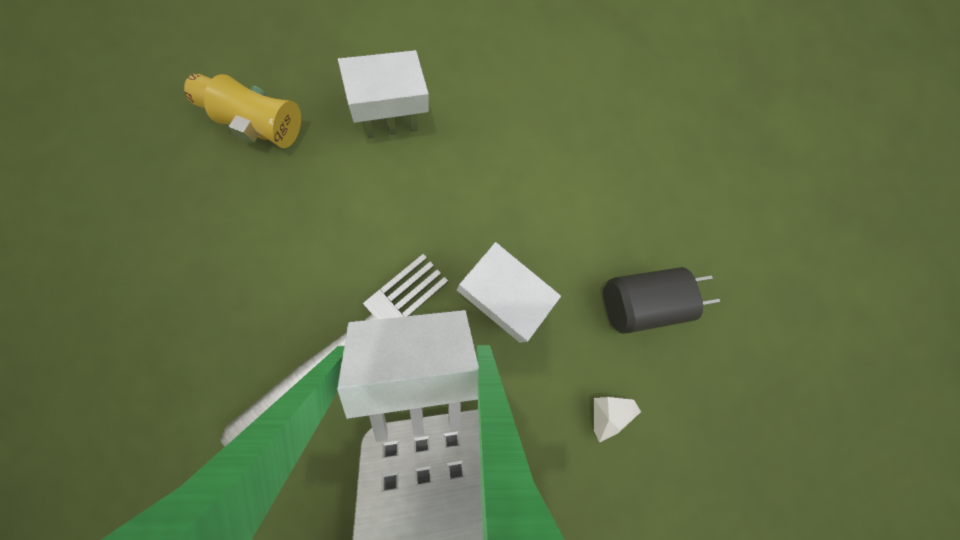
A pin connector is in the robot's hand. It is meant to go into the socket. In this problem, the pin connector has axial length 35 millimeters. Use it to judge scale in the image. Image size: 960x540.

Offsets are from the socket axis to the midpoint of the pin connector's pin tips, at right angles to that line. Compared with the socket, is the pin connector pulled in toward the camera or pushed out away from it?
Pushed out
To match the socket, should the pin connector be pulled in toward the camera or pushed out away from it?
Pulled in
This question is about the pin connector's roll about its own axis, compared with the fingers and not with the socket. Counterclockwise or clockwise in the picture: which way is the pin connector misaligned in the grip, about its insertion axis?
counterclockwise
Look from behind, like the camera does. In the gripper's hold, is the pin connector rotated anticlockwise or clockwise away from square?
It's rotated anticlockwise by 9.4 degrees.
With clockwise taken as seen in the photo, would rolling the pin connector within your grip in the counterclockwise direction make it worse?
Yes
